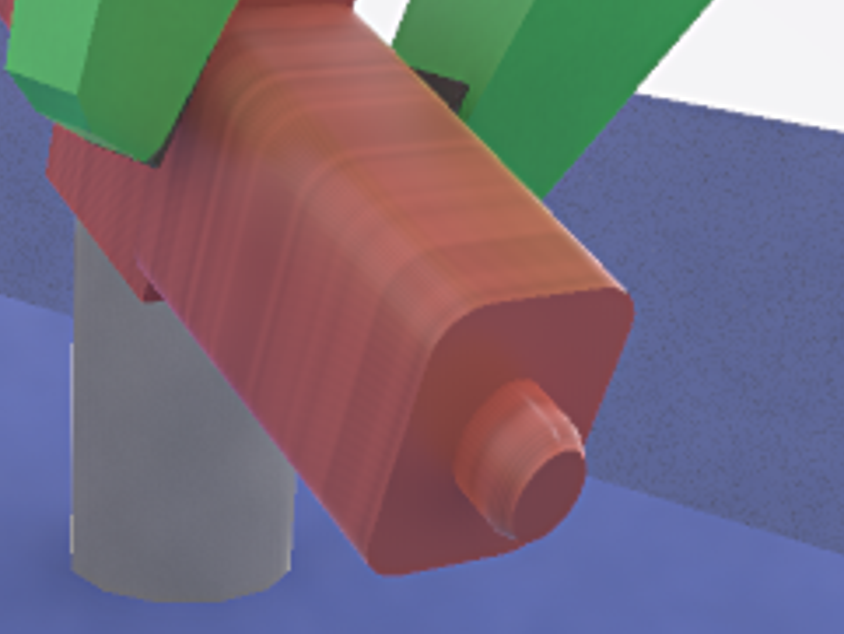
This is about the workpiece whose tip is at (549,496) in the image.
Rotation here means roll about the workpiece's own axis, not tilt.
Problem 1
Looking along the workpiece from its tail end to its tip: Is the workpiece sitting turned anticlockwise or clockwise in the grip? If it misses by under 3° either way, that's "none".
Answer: Clockwise
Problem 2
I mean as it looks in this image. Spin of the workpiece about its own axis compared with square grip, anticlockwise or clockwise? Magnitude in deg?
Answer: 29° anticlockwise
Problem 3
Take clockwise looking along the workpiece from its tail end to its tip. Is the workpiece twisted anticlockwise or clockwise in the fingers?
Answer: Clockwise
